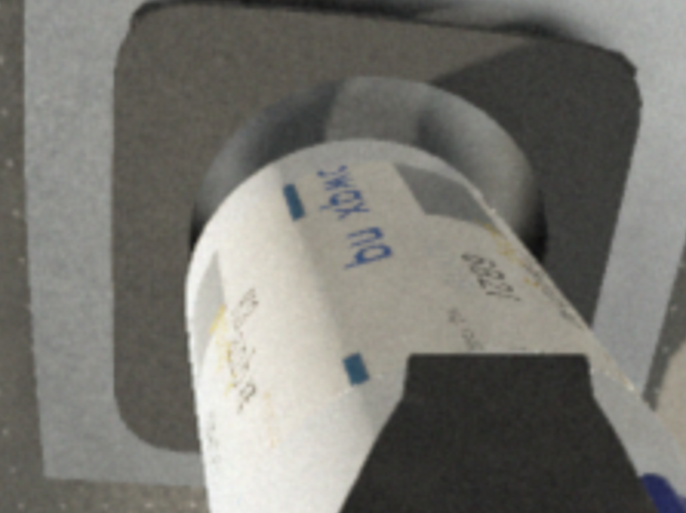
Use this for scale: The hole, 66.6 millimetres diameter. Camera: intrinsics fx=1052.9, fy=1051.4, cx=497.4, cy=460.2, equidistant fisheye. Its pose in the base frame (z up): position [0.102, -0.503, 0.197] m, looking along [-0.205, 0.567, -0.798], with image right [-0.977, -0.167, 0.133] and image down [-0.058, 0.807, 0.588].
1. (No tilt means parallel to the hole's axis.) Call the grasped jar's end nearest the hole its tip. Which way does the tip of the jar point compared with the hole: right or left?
Left
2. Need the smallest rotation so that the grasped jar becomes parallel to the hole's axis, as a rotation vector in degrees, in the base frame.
[-2, 9, 0]
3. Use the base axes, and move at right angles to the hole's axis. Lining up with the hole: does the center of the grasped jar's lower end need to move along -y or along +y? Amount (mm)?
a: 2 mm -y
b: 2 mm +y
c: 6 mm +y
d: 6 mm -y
d
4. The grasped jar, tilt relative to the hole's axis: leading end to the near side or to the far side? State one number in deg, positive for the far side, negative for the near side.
0
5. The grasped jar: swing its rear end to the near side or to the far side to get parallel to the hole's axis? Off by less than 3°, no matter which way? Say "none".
none
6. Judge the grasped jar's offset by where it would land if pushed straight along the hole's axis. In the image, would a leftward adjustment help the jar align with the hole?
No
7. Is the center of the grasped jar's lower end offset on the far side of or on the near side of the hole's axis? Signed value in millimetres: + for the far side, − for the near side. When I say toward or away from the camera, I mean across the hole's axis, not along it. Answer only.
6
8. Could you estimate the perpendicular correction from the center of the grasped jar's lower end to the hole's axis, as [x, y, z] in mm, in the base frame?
[-3.2, -6.1, 0.0]
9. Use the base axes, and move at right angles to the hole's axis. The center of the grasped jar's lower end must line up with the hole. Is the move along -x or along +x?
-x
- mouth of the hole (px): (369,251)
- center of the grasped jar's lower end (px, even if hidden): (349,290)
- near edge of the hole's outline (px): (364,77)
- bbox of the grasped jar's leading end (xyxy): [199, 148, 493, 418]
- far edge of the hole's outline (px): (376,402)
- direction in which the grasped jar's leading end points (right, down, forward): [-0.30, -0.57, 0.77]
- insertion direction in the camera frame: [-0.13, -0.59, 0.80]
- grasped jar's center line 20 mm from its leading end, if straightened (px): (350,344)
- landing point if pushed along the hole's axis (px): (348,279)
